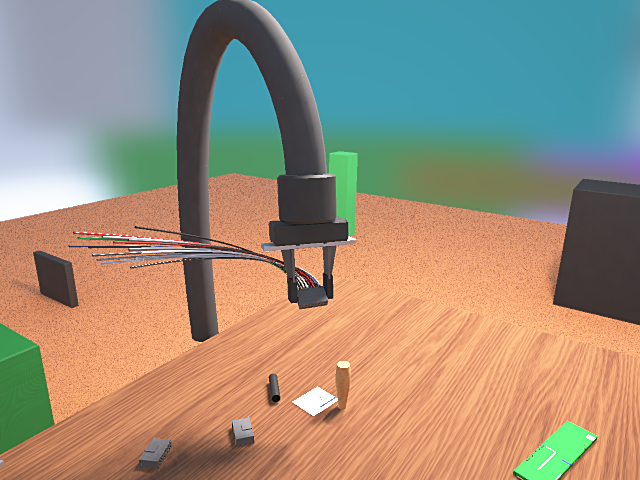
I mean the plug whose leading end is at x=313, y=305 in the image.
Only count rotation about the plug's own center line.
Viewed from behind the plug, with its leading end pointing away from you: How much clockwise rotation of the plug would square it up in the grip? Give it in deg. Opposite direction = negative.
0

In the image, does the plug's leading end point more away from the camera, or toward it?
toward
